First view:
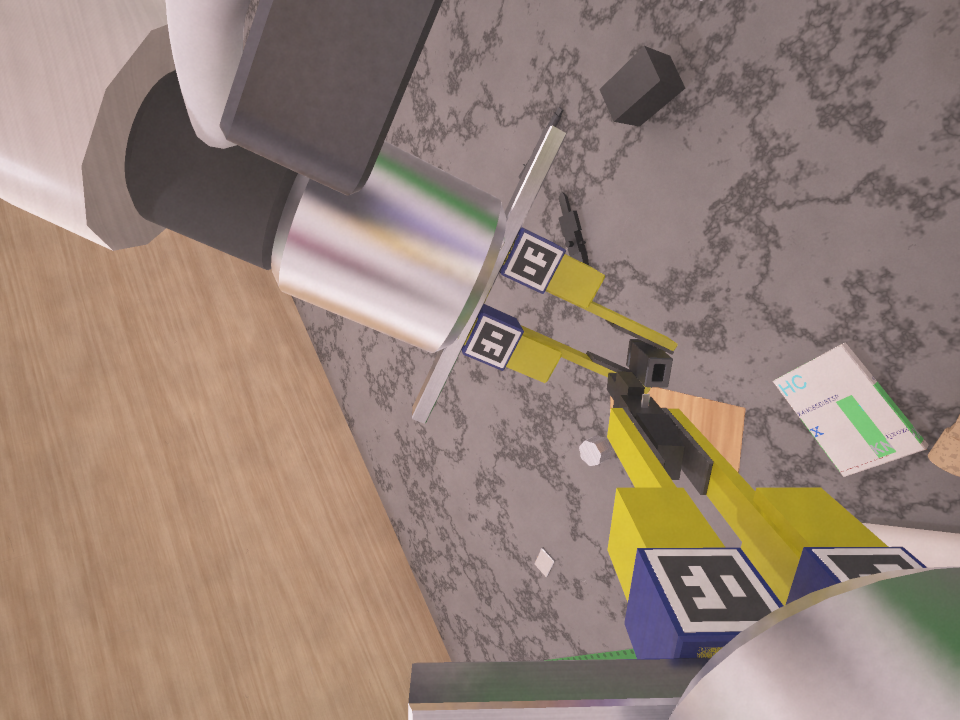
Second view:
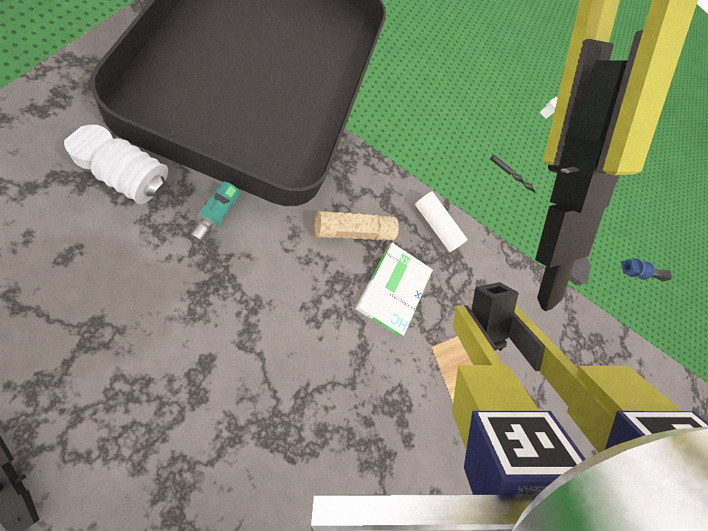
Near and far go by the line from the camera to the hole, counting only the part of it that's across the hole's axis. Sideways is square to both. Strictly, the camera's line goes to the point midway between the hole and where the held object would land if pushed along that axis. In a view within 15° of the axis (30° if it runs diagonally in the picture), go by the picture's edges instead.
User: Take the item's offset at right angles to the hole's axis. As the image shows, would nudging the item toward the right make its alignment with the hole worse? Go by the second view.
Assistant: Yes
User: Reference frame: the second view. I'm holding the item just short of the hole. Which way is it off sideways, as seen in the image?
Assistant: Right.
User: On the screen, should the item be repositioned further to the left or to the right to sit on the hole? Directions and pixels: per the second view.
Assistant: It should be repositioned further to the left.
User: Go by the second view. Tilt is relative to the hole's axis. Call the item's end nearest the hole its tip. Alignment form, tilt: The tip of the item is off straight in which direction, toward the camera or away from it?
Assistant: The tip is off straight by 7° away from the camera.
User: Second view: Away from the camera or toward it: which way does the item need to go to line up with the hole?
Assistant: away
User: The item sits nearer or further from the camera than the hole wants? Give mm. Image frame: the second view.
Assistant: Nearer, 10 mm.
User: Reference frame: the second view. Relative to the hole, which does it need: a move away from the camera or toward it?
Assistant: away
